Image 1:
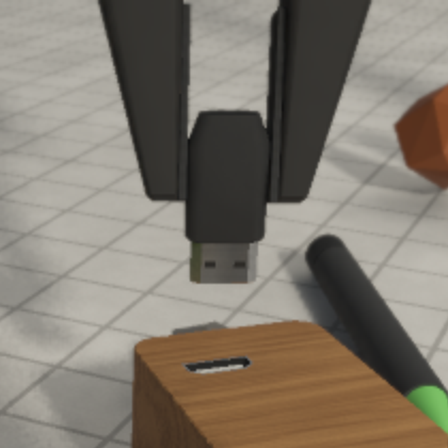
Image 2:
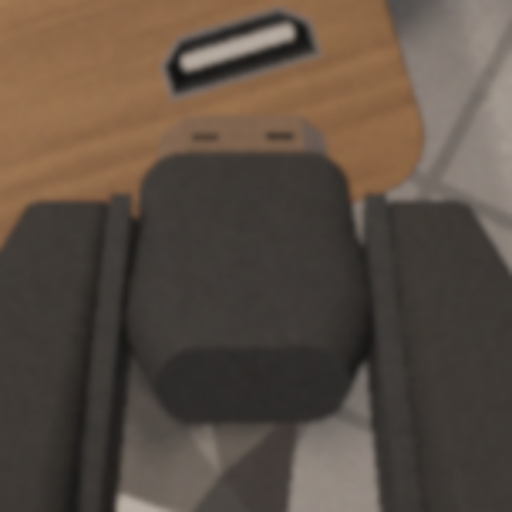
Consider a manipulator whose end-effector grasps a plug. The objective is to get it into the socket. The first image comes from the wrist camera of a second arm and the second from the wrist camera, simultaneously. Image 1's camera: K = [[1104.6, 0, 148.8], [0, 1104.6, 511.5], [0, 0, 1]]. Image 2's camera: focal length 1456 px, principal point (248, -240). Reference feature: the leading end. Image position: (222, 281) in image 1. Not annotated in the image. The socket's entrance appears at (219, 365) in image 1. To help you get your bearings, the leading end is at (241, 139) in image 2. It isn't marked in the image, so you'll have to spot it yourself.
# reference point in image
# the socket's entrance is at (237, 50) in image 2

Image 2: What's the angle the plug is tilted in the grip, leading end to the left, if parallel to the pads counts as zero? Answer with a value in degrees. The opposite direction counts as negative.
1
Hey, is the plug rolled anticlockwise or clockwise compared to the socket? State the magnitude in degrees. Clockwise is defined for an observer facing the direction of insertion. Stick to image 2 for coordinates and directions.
17 degrees clockwise
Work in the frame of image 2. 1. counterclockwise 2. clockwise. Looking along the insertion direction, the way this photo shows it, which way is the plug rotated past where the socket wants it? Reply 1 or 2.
2
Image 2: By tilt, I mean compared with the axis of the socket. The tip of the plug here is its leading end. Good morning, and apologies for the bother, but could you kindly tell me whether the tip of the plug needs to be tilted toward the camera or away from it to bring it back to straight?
Away
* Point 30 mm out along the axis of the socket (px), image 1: (228, 231)
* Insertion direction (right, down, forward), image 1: [-0.03, 0.84, 0.54]
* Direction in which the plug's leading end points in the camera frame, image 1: [-0.01, 0.87, 0.49]
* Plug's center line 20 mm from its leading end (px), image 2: (247, 266)
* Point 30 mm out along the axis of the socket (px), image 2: (237, 180)
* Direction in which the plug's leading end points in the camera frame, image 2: [-0.03, -0.20, 0.98]
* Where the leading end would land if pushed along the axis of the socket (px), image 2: (241, 62)
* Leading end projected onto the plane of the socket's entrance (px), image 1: (217, 363)
